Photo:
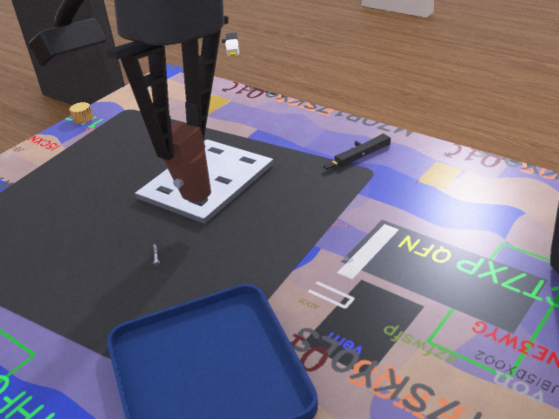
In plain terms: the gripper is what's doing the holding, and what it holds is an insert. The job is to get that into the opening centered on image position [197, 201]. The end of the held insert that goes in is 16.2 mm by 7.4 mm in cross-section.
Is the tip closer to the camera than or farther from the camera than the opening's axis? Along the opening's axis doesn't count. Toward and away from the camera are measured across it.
closer

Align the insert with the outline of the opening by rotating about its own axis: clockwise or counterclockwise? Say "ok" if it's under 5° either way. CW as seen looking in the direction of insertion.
ok

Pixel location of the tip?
(199, 201)

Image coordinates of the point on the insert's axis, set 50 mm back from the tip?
(184, 154)

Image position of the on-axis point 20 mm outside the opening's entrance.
(193, 183)

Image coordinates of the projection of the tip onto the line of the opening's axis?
(194, 187)

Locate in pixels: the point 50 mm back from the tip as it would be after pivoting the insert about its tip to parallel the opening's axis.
(189, 153)

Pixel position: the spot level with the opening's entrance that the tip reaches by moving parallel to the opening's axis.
(201, 215)
